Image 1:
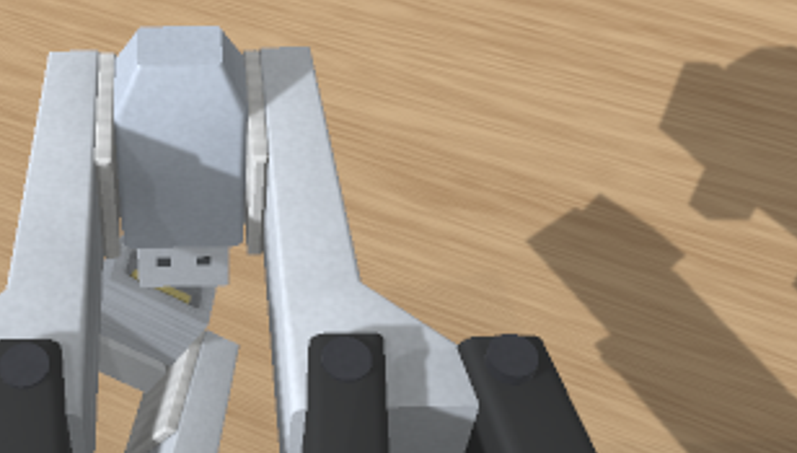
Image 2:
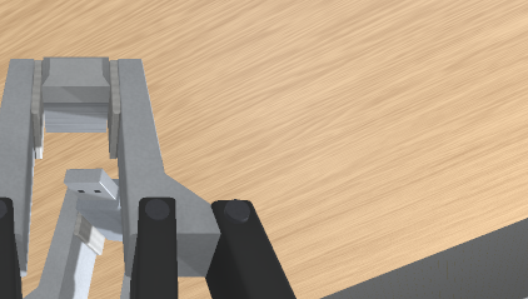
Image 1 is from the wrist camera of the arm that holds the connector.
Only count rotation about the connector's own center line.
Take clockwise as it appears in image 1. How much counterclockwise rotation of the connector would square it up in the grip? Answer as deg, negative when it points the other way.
0
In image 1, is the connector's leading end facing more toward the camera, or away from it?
away
